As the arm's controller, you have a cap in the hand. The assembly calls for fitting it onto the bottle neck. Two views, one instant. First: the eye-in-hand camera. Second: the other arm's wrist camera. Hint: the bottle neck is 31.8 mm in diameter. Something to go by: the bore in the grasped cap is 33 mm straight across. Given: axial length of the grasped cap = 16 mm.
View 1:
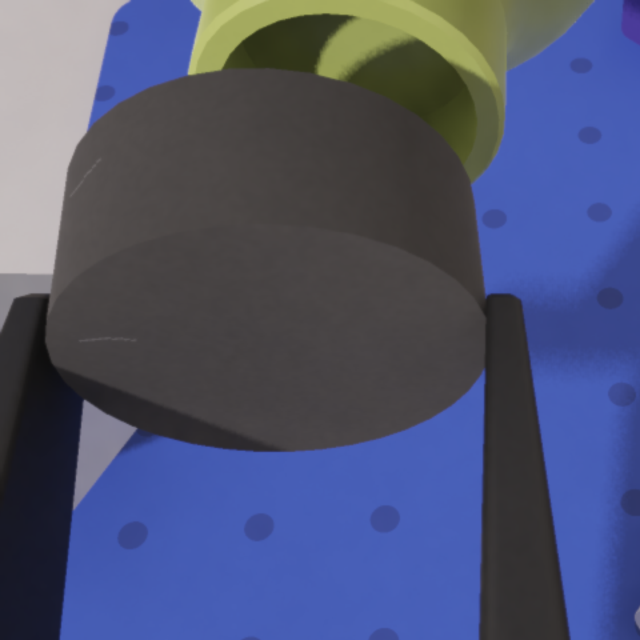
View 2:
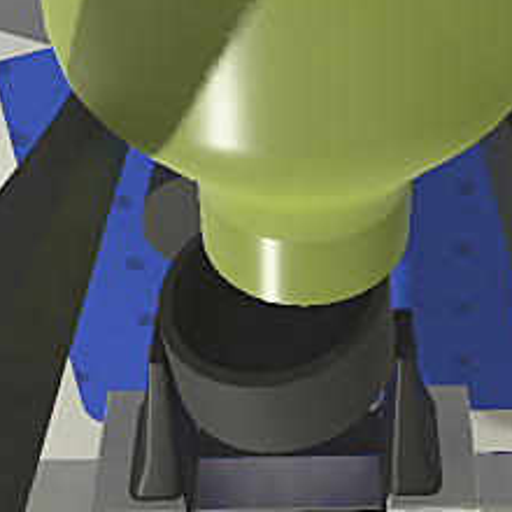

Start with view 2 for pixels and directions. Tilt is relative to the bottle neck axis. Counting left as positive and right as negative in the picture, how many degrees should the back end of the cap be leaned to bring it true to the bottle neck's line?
7°

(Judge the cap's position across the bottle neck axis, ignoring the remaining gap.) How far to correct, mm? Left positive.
-5.4 mm
